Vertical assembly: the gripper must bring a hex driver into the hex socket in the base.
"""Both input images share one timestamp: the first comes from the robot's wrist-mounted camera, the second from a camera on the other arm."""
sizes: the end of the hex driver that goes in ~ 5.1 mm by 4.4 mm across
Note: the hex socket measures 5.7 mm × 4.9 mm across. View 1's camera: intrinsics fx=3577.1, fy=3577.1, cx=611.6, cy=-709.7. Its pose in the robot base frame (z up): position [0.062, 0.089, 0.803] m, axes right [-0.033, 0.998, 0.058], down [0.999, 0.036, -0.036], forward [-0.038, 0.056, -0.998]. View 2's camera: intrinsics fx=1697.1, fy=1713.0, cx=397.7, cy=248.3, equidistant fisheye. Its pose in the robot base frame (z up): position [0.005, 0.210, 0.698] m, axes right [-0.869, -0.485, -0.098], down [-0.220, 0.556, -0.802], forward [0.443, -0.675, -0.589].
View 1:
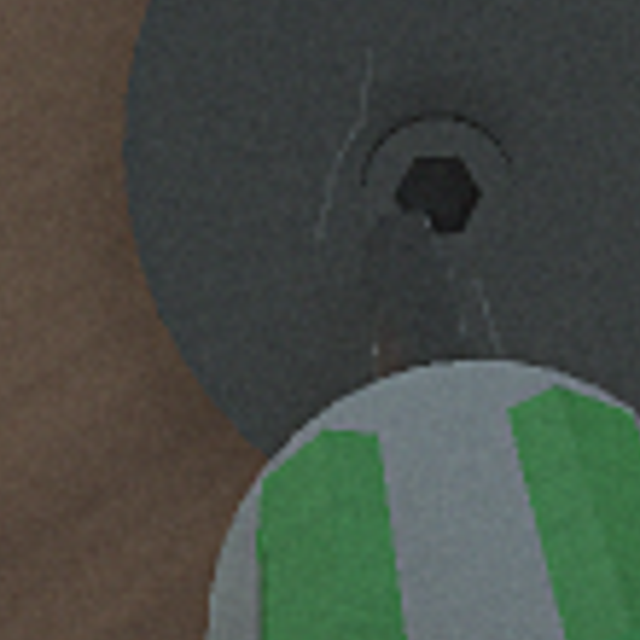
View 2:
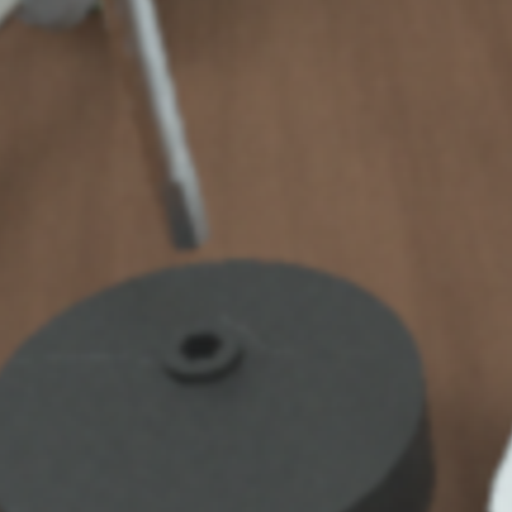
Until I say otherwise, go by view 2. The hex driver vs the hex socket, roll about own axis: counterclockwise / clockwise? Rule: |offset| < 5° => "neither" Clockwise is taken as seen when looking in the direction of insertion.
neither

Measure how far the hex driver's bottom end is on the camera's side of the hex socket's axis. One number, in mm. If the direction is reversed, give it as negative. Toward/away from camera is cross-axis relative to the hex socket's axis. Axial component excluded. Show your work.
View 2: tip at (189, 240), hex socket at (200, 346)
View 1: tip at (402, 249), hex socket at (437, 195)
Let g be the gap along the axis, d the offset away from view 2's camera, and s the offset to the right in view 2
s ≈ 1.3 mm
In view 2 it looks 11.9 mm out along the axis: 0.79 g + 0.62 d = 11.9
In view 1 it looks -2.3 mm across the axis (right is positive): -0.79 d - 0.61 s = -2.3
Solving: g = 13.6 mm, d = 1.9 mm
Final answer: -1.9

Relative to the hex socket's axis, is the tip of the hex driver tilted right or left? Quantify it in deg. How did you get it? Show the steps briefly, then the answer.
Tip at (189, 240)
20 mm back along its center line: (150, 93)
If it were straight, that would be at (158, 89)
The difference has a component of 9.1 px left
At about 9.33 px/mm, that's 9.1 / 9.33 = 1.0 mm
Its back end leans asin(1.0 / 20) = 3° that way, so its tip points right
Final answer: Right, 3°

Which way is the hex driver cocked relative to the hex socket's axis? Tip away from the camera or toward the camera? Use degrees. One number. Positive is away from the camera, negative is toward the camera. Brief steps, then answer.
If it were straight, the hex driver would be seen about 55° from end-on
It's seen about 54° from end-on
Its back end leans 55 - 54 = 1° toward the camera, so its tip points away from the camera
Final answer: 1

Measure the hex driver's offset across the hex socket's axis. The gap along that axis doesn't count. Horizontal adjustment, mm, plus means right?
-1.3 mm

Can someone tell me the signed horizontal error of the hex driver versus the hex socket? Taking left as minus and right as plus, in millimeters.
+1.3 mm

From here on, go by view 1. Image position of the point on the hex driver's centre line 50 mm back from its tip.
(454, 526)

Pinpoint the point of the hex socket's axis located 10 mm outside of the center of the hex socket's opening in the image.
(439, 231)

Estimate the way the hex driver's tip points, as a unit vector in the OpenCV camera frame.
[-0.11, 0.01, 0.99]

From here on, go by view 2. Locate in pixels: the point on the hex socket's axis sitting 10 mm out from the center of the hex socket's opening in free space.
(185, 278)

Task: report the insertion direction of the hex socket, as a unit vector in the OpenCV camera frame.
[0.10, 0.80, 0.59]

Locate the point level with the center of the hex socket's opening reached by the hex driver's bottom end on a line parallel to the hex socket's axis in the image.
(209, 334)

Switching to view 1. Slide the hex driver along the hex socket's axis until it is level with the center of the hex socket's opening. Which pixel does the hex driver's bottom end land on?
(402, 199)
